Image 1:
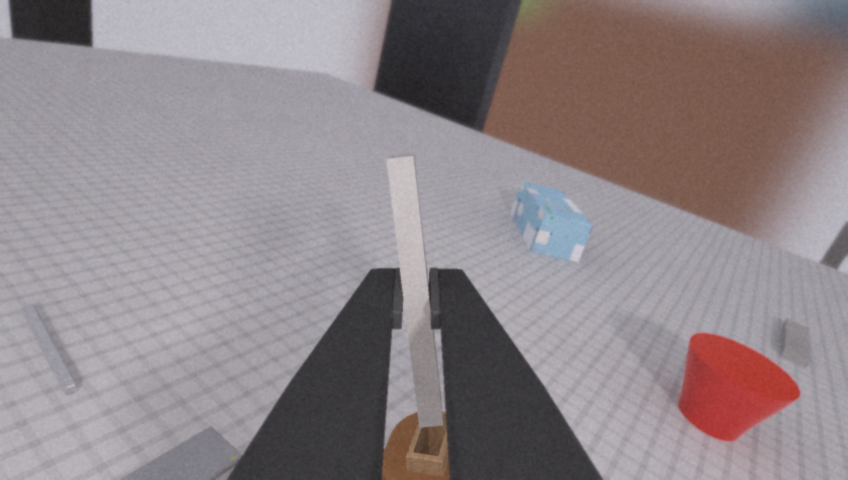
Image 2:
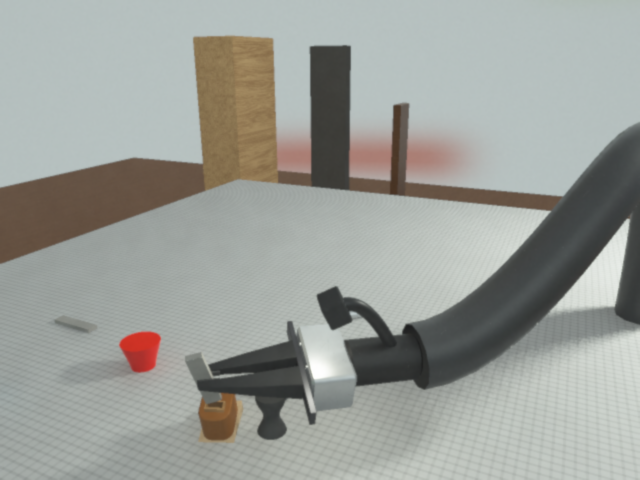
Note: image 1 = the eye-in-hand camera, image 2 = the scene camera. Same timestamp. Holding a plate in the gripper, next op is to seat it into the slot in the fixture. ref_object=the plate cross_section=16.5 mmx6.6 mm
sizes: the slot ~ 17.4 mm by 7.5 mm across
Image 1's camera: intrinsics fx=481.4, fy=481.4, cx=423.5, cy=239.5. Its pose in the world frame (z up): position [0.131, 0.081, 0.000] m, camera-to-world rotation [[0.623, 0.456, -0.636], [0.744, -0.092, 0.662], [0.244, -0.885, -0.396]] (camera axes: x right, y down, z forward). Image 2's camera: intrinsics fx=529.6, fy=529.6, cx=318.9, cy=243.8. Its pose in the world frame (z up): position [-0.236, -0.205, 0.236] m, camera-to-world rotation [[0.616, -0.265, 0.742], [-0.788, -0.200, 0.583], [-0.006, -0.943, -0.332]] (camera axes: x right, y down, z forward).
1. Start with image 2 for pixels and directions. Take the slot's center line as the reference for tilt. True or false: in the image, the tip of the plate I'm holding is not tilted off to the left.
True

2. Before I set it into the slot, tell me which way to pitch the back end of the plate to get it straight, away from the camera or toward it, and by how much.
Away from the camera by 3°

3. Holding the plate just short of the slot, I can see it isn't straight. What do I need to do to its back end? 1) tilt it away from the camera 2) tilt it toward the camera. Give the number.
1

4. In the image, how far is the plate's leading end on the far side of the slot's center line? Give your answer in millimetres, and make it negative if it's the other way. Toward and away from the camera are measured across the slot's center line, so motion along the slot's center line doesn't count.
-0.1

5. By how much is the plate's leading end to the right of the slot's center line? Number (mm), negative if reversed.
0.3

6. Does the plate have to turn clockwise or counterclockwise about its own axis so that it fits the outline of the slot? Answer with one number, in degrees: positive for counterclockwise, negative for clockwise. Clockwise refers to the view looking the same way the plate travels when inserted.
-14

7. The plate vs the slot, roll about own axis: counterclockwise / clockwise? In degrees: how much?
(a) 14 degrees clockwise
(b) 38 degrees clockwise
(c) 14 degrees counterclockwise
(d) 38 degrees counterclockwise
c
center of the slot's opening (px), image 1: [432, 432]
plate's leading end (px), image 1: [430, 410]
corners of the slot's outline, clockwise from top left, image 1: [426, 412], [449, 415], [438, 456], [412, 452]
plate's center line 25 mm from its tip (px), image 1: [421, 331]
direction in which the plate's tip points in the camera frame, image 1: [0.11, 0.97, 0.22]
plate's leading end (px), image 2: [213, 399]
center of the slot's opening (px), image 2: [214, 404]
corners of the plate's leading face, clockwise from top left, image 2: [205, 398], [221, 394], [221, 400], [206, 404]
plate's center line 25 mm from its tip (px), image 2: [207, 386]
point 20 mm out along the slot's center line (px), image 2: [211, 392]
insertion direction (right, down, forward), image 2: [0.02, 0.80, 0.59]
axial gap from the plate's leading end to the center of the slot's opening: 8.6 mm
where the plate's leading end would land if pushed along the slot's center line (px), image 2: [214, 404]
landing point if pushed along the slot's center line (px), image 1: [432, 433]
